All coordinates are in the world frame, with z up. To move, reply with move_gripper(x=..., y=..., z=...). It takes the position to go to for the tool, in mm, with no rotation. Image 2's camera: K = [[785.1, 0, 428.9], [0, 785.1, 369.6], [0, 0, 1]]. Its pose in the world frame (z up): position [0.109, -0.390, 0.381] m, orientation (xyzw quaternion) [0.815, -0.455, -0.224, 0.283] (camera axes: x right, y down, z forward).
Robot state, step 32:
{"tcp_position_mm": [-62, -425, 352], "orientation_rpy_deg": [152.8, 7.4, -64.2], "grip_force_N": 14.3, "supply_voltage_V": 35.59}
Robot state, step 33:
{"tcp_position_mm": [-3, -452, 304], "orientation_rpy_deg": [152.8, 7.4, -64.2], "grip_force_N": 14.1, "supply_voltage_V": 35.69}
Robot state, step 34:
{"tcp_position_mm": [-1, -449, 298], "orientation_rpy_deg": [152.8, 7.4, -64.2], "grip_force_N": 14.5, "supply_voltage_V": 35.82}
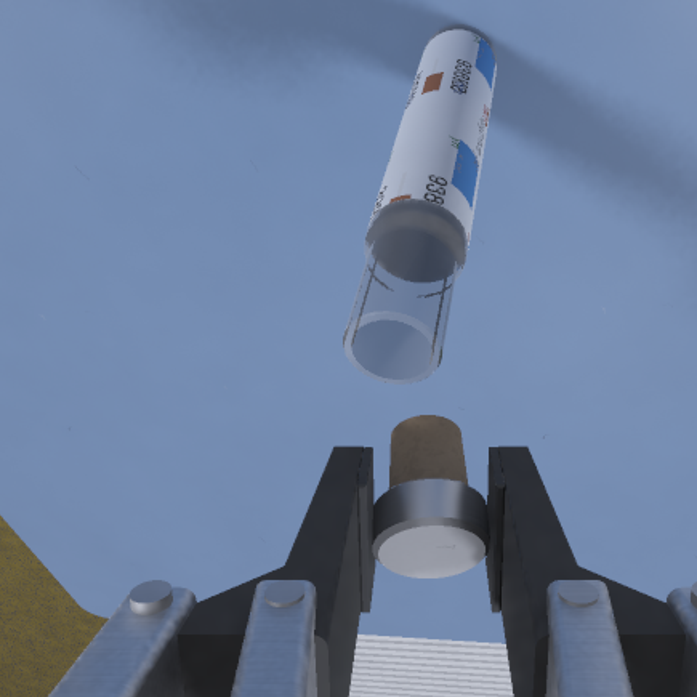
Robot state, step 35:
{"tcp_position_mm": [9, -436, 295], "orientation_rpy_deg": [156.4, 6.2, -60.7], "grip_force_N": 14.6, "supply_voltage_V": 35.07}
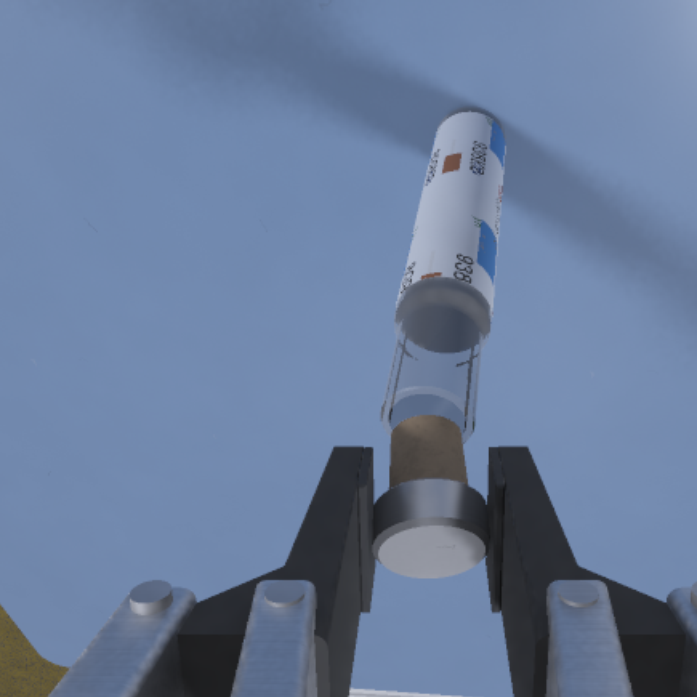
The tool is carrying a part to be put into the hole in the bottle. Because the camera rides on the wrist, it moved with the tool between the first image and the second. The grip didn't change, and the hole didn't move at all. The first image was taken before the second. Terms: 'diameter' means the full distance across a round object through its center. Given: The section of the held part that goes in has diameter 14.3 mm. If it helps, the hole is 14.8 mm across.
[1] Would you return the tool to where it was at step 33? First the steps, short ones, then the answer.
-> Now at [9, -436, 295]
Move by [-12, -16, 9]
x: 9 - 12 = -3
y: -436 - 16 = -452
z: 295 + 9 = 304
Final answer: move_gripper(x=-3, y=-452, z=304)
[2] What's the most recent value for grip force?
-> 14.6 N
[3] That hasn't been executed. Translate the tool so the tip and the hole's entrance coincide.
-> move_gripper(x=10, y=-435, z=293)
